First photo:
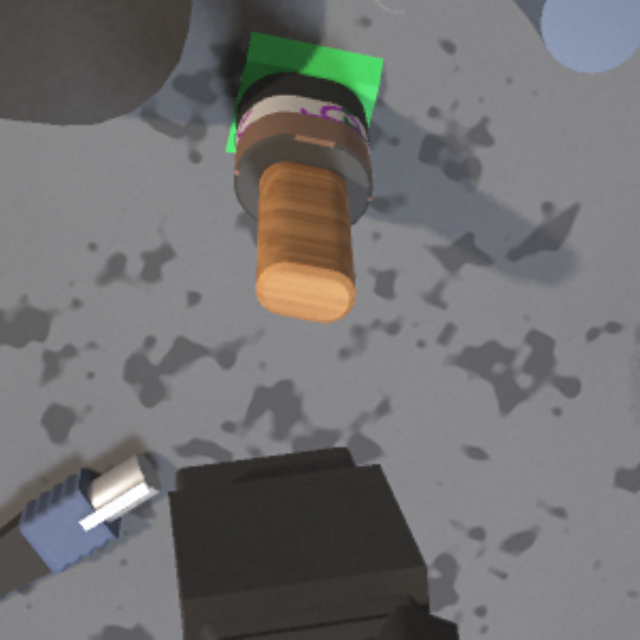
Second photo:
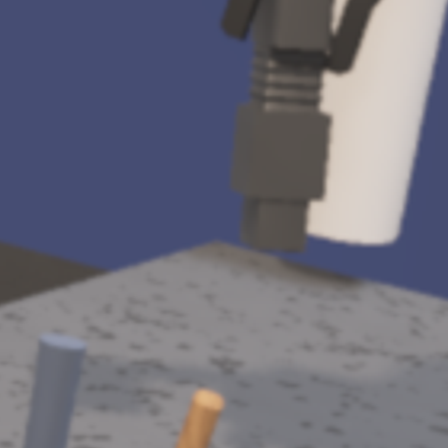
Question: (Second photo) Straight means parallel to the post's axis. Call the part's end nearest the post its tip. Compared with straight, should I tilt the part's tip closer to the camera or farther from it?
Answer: Farther from the camera.

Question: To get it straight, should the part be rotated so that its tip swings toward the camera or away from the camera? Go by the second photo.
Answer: Away from the camera

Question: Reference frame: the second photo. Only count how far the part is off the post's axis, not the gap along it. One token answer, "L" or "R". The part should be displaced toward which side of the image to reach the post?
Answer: L

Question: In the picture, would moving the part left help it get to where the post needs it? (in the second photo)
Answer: Yes

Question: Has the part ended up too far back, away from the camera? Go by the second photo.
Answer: No

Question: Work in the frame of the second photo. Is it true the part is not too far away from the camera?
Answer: Yes

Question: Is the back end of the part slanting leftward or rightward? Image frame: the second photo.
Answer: It slants leftward.
